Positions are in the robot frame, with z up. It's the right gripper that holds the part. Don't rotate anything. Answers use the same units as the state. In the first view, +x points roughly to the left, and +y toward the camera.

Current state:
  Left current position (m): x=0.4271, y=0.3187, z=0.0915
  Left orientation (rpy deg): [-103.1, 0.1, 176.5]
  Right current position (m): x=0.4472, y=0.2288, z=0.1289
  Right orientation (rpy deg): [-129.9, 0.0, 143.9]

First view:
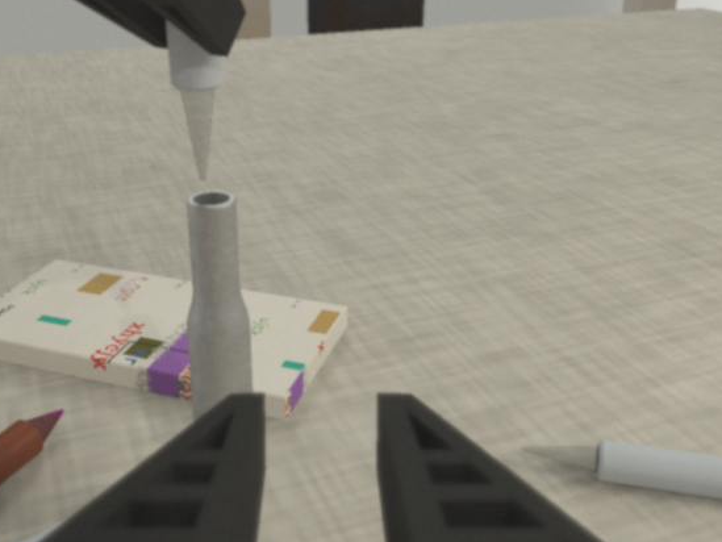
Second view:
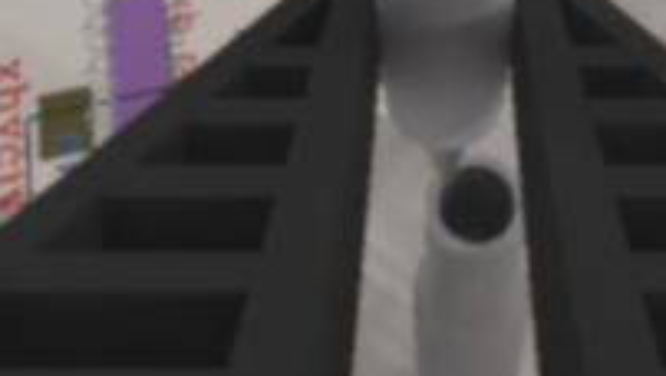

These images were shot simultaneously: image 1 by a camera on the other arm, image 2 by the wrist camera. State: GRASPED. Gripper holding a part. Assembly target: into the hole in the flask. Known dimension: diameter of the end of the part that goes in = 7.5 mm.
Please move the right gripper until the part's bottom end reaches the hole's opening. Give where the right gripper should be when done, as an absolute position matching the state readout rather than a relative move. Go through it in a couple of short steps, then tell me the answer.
Now at x=0.4472, y=0.2288, z=0.1289
Move by x=-0.0019, y=0.0031, z=-0.0034
x: 0.4472 - 0.0019 = 0.4453
y: 0.2288 + 0.0031 = 0.2319
z: 0.1289 - 0.0034 = 0.1255
So: x=0.4453, y=0.2319, z=0.1255
